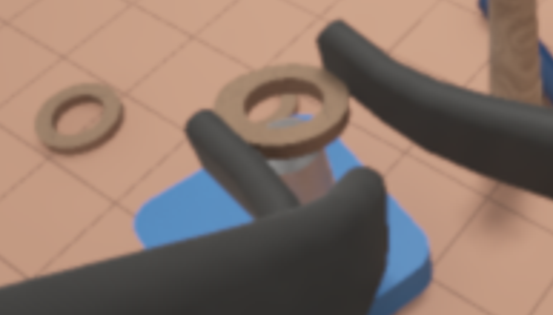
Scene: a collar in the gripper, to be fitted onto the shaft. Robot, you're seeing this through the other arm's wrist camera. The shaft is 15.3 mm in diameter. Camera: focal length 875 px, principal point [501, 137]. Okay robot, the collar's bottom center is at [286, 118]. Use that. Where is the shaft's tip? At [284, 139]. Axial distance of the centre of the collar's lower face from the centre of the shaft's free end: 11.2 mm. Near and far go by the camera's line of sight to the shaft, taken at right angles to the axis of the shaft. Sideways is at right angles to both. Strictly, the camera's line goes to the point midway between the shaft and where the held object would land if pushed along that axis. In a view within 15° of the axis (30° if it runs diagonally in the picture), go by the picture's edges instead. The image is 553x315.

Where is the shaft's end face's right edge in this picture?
[309, 130]
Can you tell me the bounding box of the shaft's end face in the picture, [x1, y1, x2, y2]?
[258, 119, 310, 160]
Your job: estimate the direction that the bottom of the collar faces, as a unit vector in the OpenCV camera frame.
[-0.02, 0.75, 0.66]
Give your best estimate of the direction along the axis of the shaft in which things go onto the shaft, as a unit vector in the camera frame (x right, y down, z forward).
[0.03, 0.61, 0.79]
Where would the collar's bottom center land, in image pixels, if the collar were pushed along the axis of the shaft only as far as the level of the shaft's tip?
[298, 151]
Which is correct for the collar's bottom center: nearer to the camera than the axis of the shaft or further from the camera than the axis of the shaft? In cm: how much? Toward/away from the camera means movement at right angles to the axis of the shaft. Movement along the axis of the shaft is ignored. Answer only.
nearer, 0.4 cm
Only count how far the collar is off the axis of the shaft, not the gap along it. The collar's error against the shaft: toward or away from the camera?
Toward
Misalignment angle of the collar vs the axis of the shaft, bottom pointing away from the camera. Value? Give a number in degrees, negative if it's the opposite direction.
-9.1
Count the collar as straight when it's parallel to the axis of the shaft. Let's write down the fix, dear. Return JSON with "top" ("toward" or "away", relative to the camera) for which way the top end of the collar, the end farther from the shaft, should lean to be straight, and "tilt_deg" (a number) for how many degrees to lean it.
{"top": "toward", "tilt_deg": 9.1}
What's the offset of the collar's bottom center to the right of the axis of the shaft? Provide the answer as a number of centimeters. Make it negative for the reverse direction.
+0.2
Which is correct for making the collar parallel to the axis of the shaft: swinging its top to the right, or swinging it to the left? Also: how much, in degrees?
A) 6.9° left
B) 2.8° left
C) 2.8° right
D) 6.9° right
A
